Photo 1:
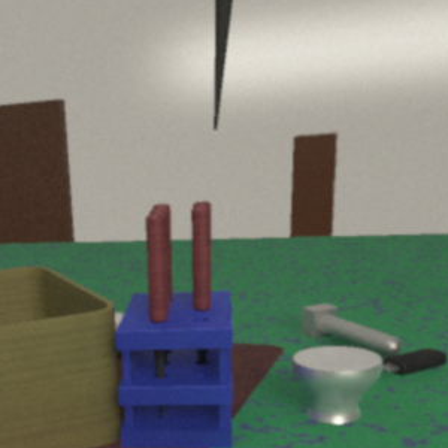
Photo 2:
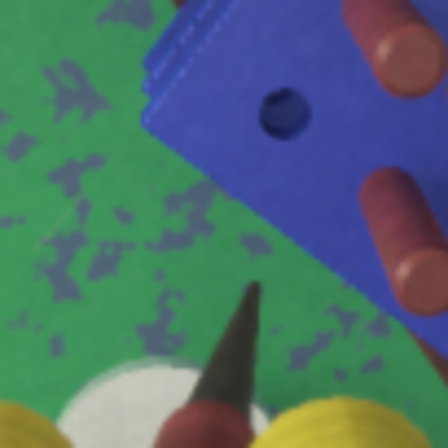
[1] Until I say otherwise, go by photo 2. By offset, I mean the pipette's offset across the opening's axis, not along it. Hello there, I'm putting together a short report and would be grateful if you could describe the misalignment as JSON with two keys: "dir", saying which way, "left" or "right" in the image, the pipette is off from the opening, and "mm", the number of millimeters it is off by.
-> {"dir": "left", "mm": 6.9}
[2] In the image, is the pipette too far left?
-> Yes
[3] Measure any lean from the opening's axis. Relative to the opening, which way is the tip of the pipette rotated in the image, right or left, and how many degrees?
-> Right, 7 degrees
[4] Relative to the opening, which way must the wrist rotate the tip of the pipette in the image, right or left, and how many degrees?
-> Left, 7 degrees
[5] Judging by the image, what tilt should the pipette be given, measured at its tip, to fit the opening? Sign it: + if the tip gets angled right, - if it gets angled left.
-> -7°
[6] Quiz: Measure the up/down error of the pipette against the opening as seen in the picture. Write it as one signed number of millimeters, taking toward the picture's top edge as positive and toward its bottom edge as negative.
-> -2.1 mm
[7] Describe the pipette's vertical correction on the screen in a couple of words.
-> Move it up
